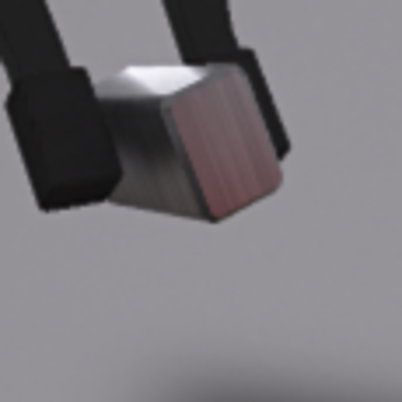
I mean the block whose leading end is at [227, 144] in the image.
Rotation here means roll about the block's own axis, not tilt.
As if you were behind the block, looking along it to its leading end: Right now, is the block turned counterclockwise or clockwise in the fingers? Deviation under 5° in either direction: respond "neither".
clockwise

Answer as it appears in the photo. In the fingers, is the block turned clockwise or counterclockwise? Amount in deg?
17° counterclockwise
